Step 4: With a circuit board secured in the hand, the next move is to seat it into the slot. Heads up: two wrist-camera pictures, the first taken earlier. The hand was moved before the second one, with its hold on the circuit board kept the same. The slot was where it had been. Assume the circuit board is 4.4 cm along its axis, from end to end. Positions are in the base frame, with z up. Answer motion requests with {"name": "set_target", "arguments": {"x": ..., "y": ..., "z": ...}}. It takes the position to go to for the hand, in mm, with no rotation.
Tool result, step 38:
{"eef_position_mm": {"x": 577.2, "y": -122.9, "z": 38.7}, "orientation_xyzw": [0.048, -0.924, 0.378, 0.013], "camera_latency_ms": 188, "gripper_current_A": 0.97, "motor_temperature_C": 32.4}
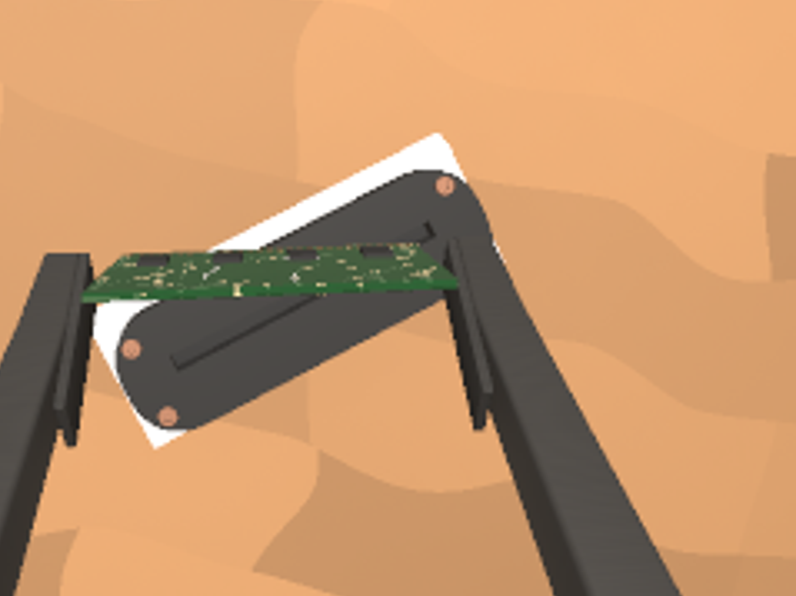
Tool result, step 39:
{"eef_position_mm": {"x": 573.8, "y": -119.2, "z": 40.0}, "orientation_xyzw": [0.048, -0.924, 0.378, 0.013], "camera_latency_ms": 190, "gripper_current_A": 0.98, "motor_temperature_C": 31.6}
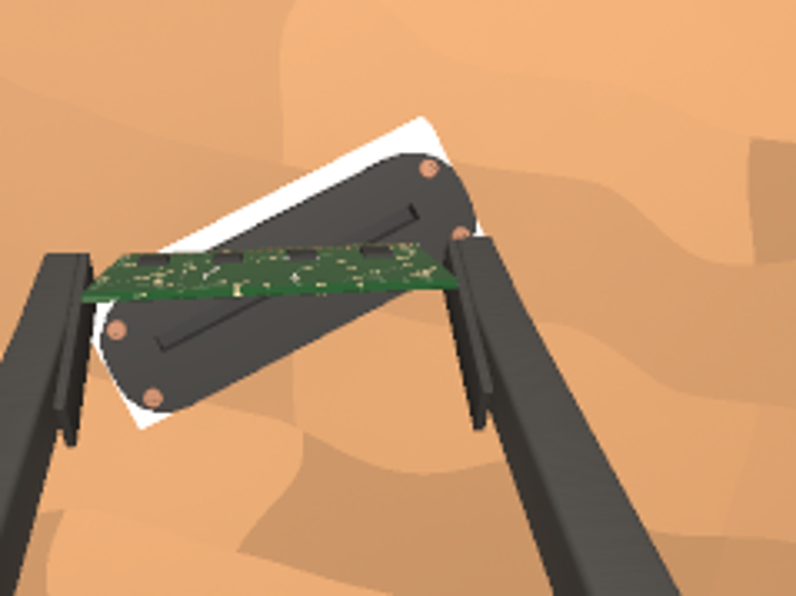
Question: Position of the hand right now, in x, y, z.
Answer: {"x": 573.8, "y": -119.2, "z": 40.0}

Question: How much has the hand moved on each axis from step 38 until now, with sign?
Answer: {"x": -3.4, "y": 3.7, "z": 1.3}

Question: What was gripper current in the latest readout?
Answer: 0.98 A
